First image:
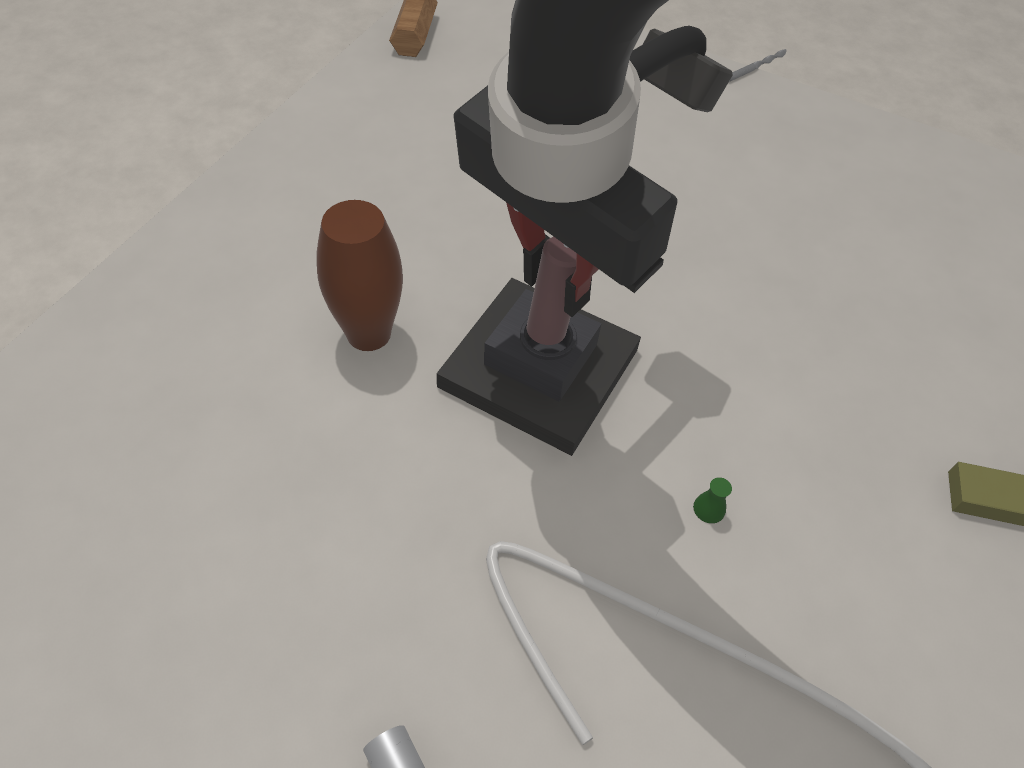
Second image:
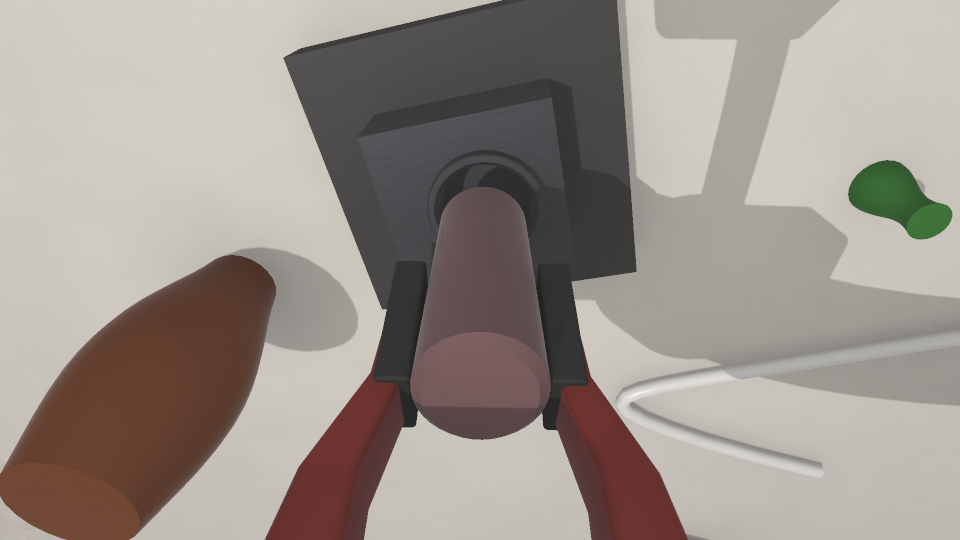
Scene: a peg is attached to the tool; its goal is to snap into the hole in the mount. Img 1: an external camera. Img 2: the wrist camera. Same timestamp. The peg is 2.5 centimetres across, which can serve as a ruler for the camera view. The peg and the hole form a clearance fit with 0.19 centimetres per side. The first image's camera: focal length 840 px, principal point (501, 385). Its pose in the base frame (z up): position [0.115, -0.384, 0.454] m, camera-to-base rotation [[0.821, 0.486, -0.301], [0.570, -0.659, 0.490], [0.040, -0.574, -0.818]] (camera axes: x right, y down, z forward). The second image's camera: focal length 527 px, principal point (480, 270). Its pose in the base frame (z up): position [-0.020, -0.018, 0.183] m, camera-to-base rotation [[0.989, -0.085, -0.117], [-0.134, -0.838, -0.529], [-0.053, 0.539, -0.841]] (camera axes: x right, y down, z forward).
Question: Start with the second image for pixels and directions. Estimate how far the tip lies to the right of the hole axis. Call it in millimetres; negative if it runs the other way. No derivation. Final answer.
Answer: -0.5
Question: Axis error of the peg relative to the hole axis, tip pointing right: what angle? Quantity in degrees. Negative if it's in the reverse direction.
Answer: -2.1
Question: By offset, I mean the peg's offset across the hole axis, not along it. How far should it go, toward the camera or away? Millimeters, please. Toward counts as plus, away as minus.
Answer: +2.2 mm
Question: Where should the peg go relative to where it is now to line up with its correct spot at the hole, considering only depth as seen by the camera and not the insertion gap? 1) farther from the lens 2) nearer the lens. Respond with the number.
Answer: 2
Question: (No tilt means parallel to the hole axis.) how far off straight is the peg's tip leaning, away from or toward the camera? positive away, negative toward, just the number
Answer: +3.5°
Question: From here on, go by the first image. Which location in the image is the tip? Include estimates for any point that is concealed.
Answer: (545, 331)
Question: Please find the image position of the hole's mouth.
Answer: (548, 334)
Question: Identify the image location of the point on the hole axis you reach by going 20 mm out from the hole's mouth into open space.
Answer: (551, 313)
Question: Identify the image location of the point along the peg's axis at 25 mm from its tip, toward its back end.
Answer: (552, 304)
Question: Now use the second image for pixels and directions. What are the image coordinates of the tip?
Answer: (483, 224)
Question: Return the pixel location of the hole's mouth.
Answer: (486, 211)
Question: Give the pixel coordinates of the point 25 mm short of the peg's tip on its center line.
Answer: (482, 265)
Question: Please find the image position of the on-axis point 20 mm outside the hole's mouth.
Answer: (482, 245)
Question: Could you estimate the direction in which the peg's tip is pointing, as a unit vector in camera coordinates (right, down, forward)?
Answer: [0.01, -0.49, 0.87]
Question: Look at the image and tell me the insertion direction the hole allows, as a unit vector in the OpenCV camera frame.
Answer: [0.05, -0.54, 0.84]
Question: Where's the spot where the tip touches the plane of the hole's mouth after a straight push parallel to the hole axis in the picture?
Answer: (483, 218)
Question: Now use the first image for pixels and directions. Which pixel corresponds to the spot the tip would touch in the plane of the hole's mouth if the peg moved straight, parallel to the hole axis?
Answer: (545, 335)
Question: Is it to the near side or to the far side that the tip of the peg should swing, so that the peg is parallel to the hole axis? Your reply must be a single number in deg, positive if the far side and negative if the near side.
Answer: +1.4
